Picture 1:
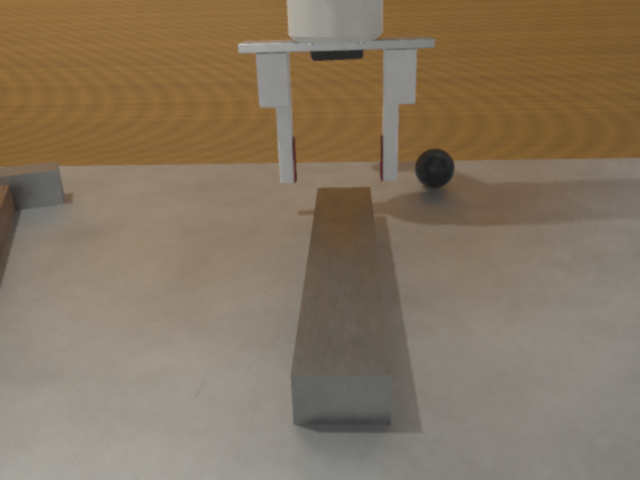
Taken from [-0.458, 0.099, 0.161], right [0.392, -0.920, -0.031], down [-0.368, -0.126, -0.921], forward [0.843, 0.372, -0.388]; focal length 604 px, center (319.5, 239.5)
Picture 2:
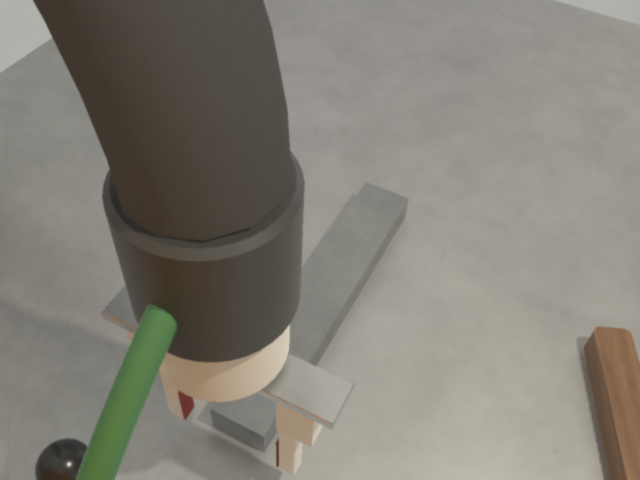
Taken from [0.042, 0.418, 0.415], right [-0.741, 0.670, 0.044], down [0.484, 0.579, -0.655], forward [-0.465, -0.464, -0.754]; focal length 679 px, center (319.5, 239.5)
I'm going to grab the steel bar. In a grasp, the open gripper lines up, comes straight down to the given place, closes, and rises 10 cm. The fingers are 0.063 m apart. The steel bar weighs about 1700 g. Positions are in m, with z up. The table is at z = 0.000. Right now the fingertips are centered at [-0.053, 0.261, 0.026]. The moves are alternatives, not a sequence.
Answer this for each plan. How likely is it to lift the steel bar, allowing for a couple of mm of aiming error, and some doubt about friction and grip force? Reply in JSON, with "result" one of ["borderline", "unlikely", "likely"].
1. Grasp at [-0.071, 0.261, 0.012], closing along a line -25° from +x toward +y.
{"result": "unlikely"}
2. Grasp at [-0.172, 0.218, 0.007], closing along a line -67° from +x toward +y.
{"result": "borderline"}
